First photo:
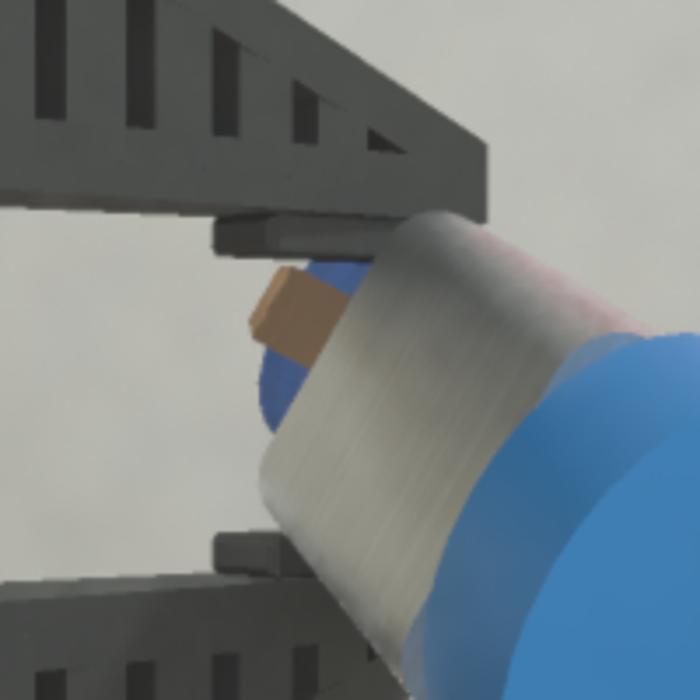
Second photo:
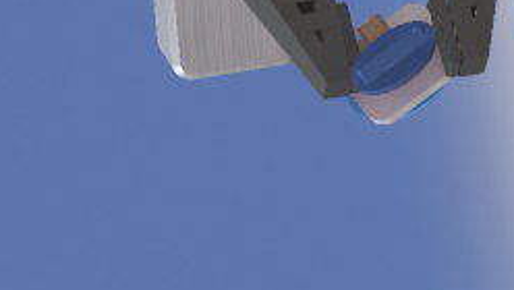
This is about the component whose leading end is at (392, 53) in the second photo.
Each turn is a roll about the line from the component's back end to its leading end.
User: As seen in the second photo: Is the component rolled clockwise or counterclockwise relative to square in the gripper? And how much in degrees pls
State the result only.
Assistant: counterclockwise, 27.0 deg
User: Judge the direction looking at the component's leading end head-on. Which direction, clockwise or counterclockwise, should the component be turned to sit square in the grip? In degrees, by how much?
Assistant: clockwise, 27.0 deg
